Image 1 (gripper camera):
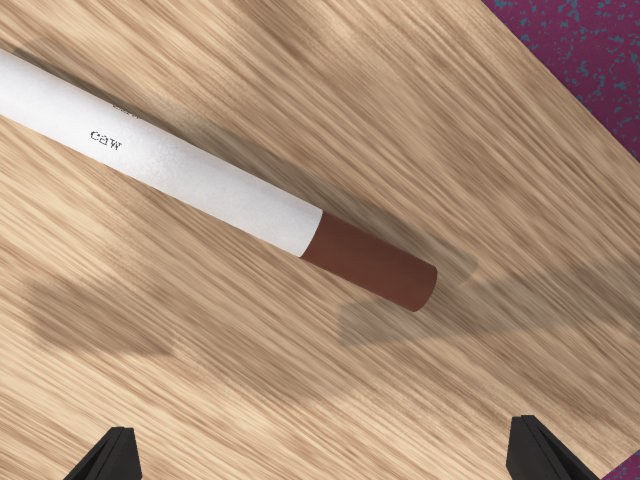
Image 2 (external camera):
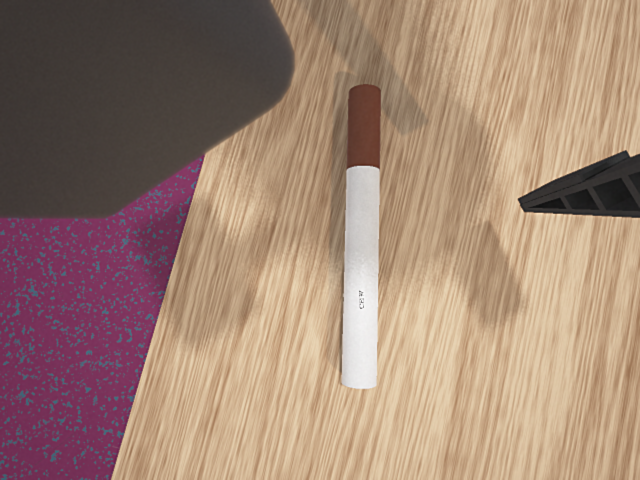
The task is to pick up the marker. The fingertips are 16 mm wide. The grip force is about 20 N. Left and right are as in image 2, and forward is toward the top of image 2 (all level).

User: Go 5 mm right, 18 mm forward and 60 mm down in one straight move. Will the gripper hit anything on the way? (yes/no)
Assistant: yes
